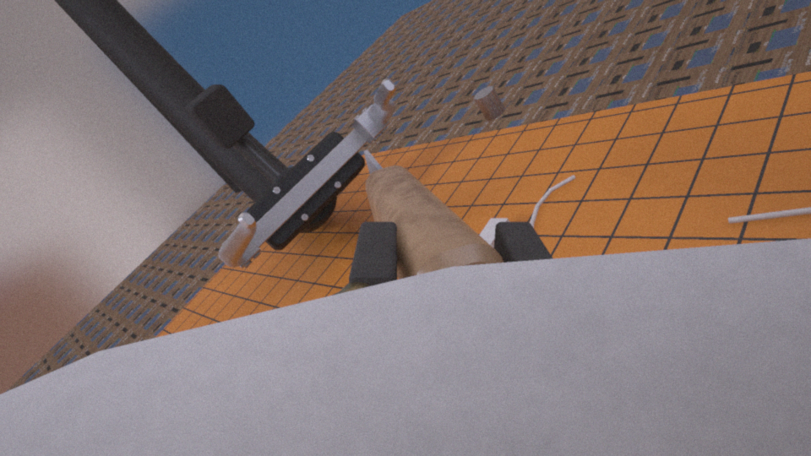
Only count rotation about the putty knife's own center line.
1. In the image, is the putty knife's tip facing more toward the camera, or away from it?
Away
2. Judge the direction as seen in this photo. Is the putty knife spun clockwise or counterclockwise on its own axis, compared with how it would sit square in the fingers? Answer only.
Counterclockwise
